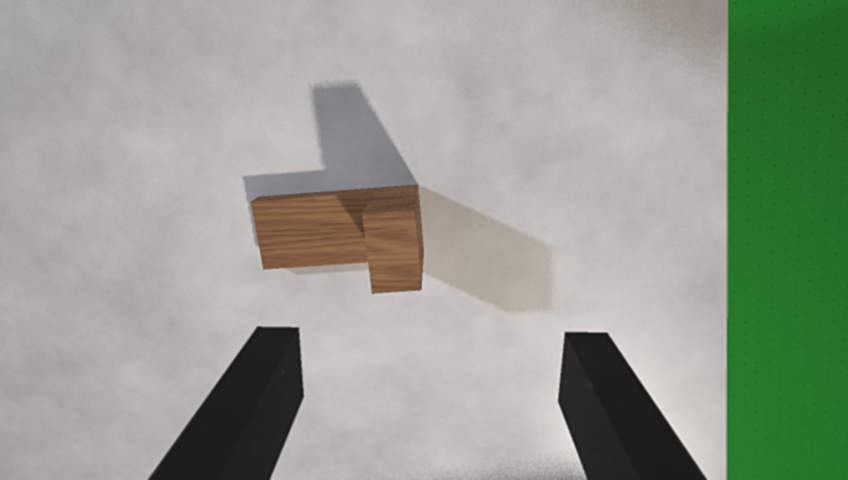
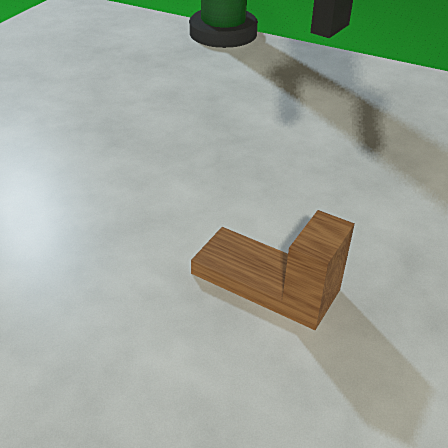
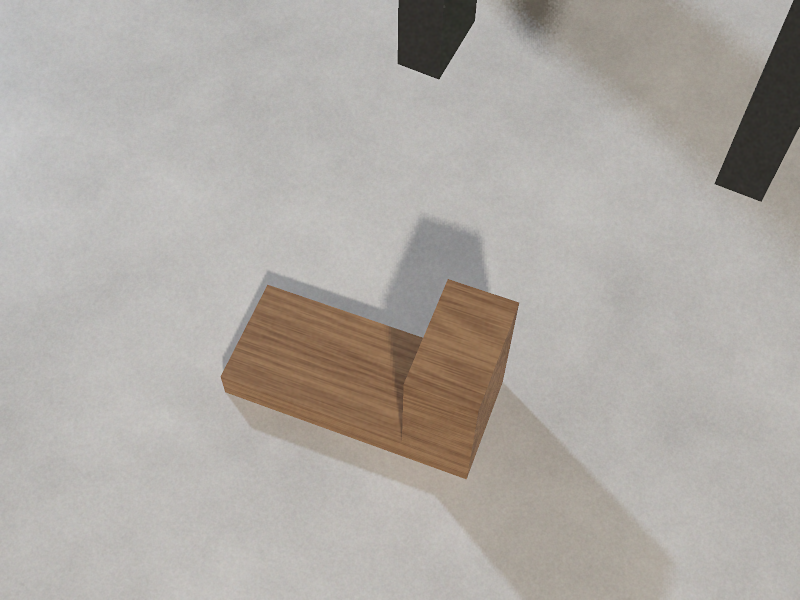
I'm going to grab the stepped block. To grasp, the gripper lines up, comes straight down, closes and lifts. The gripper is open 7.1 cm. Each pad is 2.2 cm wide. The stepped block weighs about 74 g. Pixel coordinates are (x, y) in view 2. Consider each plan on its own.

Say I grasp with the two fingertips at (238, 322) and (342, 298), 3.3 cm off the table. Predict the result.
It slips out as the fingers close.

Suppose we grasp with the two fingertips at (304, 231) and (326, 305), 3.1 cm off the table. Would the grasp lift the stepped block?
Yes

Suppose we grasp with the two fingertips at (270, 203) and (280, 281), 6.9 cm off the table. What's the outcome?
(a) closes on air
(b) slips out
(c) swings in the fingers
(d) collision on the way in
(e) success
a
